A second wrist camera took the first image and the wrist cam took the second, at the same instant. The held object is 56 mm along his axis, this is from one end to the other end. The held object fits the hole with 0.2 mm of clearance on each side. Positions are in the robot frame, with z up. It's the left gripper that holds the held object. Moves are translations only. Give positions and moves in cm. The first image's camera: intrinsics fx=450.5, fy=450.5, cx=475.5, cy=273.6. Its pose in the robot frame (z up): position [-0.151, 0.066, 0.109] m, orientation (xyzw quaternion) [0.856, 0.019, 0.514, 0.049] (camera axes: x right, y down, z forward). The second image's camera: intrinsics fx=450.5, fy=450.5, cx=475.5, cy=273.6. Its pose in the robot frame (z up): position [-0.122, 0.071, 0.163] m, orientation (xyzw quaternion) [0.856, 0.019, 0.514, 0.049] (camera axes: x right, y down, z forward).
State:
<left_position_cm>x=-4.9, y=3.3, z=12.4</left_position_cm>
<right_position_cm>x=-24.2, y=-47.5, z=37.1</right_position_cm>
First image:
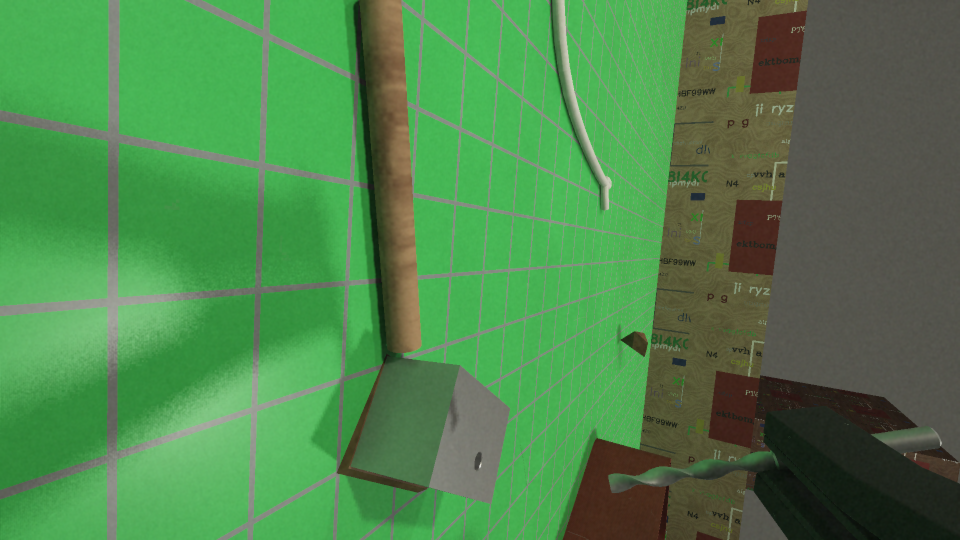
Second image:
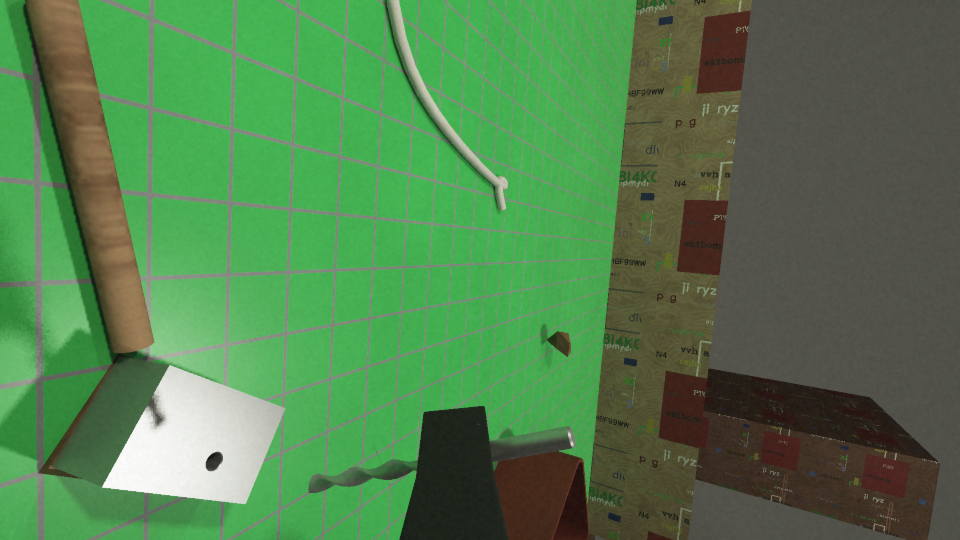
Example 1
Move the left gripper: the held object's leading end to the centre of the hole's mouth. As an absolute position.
x=-5.1, y=3.0, z=9.4

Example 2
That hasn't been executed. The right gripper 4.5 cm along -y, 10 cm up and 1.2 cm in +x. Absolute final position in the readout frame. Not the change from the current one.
x=-23.0, y=-52.0, z=47.1
